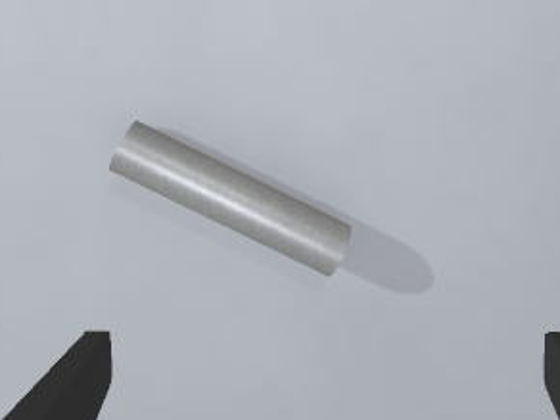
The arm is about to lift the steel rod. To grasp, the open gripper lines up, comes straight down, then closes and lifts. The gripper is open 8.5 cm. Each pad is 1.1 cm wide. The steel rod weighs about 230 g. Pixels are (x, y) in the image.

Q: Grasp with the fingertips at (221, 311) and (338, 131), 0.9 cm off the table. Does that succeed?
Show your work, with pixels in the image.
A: Way in: clear.
The fingers overlap it by 1.1 cm from their tips.
Width at the pads: 2.0 cm
Once gripped, the pads press on it head-on.
Weight: about 230 g
Center of mass: (231, 198), 2.0 cm horizontally from the middle of where it's gripped
The pads can hold that.
Answer: Yes.
